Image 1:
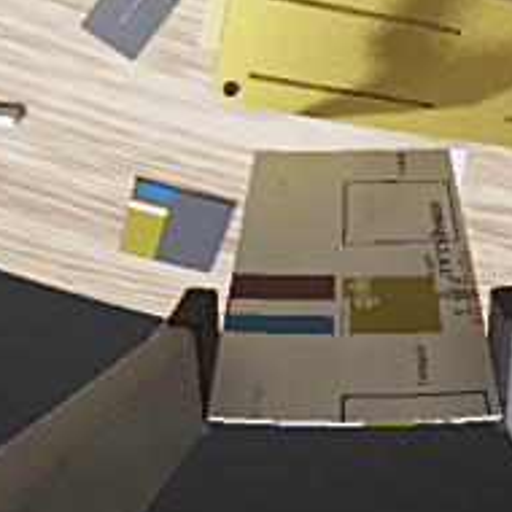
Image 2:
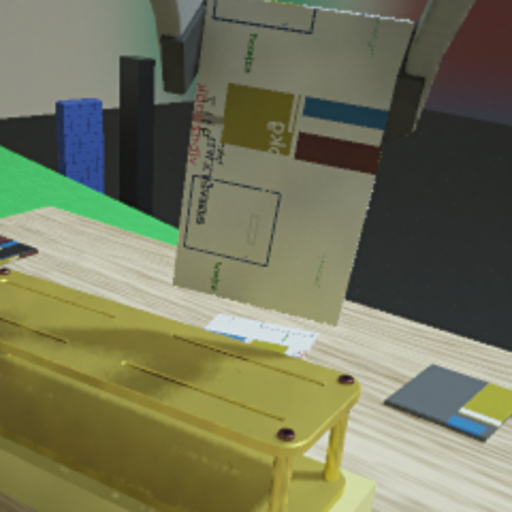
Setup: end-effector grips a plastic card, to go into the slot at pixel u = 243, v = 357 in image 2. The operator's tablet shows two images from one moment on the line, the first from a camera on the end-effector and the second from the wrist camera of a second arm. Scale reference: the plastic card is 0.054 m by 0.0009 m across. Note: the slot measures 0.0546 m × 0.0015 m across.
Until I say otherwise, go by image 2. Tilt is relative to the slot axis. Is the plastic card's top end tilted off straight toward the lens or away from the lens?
Toward the lens, 2.7 degrees.

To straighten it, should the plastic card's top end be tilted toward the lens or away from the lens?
Away from the lens, 2.7 degrees.

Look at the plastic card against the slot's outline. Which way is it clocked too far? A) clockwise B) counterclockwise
B

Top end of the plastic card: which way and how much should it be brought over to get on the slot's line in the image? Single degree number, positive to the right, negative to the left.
-5.0°

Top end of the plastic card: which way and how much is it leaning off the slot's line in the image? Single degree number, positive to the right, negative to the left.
5.0°

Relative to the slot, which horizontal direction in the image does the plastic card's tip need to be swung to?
Right

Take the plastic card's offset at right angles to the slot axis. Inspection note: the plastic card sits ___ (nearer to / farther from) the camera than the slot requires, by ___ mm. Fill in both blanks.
Farther from, 10.8 mm

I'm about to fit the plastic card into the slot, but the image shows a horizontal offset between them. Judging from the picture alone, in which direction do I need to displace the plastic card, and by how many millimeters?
Left, 1.5 mm.

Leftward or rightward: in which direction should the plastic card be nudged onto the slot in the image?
Leftward

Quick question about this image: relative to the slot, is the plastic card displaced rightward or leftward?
It's displaced rightward.
